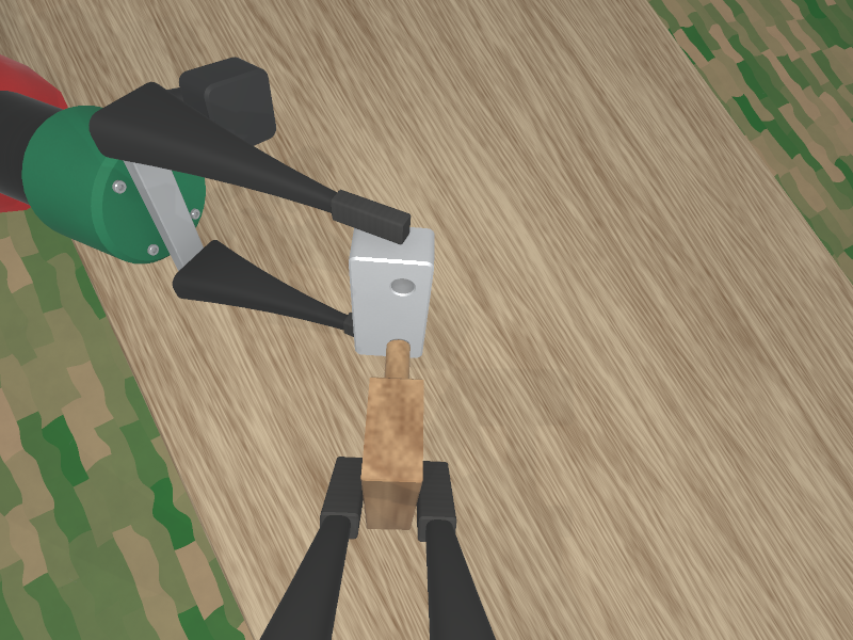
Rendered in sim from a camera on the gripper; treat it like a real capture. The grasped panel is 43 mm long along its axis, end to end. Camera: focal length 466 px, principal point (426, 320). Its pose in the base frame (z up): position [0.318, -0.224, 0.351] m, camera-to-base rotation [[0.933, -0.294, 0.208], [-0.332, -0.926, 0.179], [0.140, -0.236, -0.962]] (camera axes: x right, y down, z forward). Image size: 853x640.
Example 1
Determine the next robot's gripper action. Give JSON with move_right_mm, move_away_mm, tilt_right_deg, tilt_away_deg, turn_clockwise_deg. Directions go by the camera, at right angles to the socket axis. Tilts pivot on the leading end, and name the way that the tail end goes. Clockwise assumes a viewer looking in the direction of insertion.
{"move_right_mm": 0.1, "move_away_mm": 7.3, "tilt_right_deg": -1, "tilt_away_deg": -2, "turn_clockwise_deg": 0}
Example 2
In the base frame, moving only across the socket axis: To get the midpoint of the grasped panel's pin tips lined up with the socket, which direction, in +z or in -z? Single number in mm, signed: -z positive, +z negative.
6.7
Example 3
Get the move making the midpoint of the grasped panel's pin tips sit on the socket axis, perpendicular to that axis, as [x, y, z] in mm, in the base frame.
[-0.6, -2.8, -6.7]
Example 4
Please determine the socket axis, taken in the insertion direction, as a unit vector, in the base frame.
[0.38, 0.84, -0.39]
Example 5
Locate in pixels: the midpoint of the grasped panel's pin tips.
(396, 373)
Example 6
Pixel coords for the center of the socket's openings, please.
(400, 318)
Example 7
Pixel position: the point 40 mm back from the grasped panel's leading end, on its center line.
(390, 499)
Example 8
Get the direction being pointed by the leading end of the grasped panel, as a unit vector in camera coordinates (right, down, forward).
[0.01, -0.82, 0.58]
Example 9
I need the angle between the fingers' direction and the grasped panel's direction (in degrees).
42°
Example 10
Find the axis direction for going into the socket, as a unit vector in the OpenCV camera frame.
[0.02, -0.80, 0.60]
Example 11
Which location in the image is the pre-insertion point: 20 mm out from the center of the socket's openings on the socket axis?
(397, 363)
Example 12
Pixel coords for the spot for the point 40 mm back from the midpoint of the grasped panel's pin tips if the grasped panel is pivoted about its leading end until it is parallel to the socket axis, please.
(388, 498)
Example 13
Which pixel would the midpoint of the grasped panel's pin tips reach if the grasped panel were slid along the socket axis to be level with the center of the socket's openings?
(401, 306)
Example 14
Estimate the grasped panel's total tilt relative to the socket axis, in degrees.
2°
